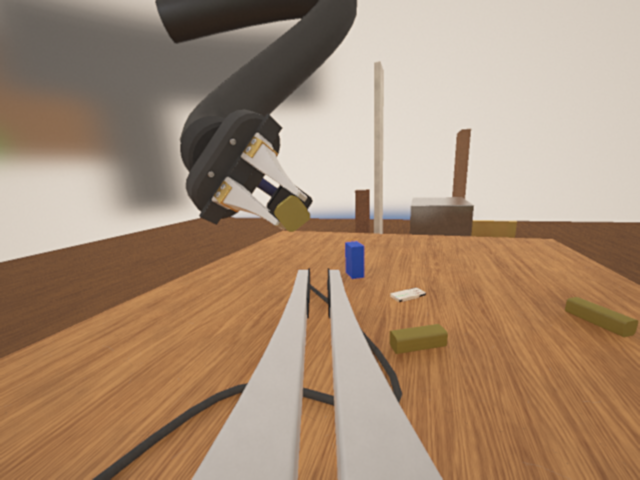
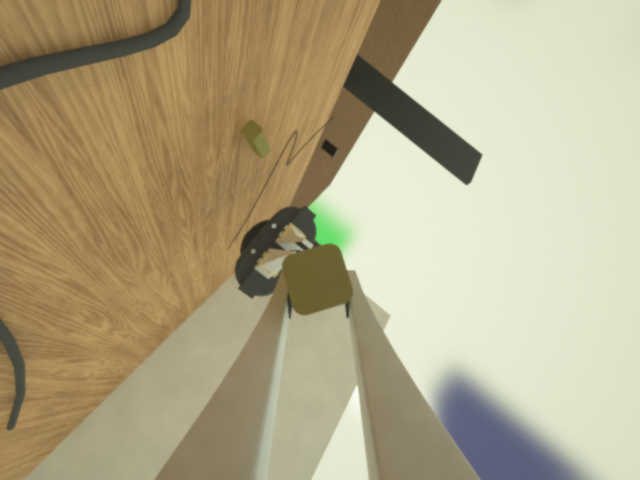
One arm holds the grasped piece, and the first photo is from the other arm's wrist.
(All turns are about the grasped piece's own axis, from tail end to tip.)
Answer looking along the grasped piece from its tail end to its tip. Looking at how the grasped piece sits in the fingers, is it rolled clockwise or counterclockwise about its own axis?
counterclockwise
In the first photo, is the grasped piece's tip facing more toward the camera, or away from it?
toward
